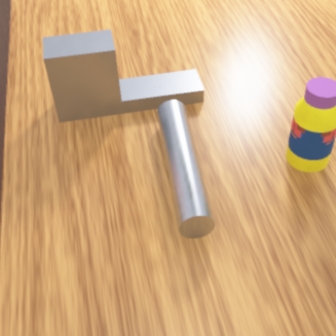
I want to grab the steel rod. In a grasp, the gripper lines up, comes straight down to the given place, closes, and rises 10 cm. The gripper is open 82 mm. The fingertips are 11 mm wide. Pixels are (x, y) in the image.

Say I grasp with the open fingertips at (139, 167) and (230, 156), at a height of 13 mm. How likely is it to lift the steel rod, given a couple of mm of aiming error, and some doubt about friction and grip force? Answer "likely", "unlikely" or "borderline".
likely
